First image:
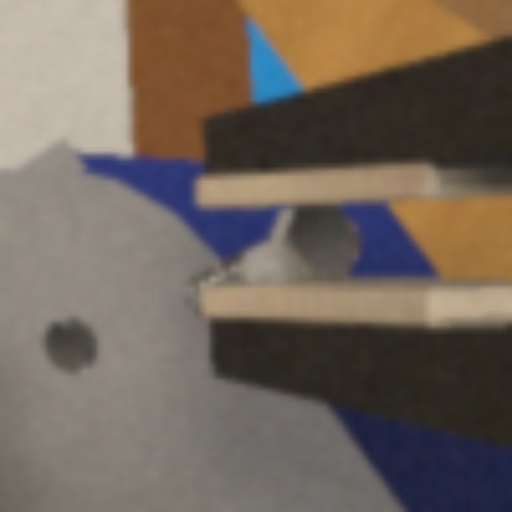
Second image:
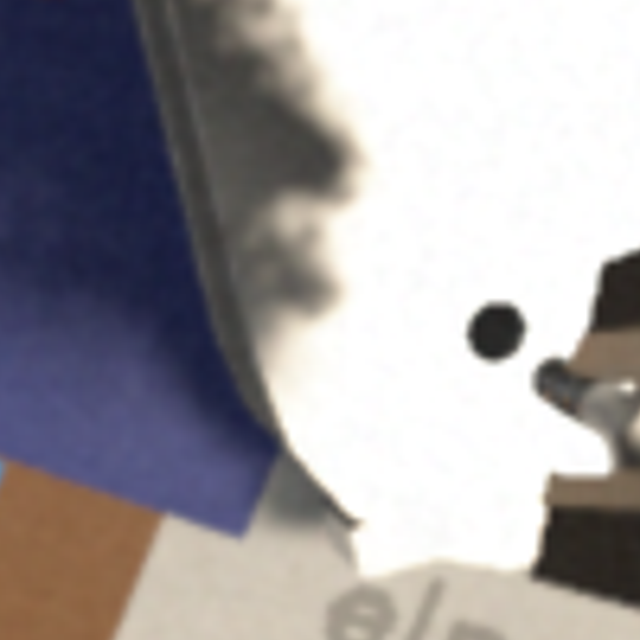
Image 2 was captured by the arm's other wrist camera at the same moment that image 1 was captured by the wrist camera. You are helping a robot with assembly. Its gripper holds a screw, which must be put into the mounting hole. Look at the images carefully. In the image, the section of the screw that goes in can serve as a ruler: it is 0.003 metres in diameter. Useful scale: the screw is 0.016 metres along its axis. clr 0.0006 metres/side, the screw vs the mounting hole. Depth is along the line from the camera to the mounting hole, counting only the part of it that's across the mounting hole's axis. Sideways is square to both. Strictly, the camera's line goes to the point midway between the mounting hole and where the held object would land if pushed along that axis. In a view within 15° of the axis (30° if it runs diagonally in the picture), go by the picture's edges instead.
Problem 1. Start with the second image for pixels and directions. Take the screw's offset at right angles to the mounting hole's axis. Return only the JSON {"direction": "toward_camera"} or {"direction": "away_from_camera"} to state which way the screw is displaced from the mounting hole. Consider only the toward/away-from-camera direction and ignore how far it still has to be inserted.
{"direction": "toward_camera"}
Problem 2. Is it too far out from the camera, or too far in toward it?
Too far in toward the camera, 2.5 mm.
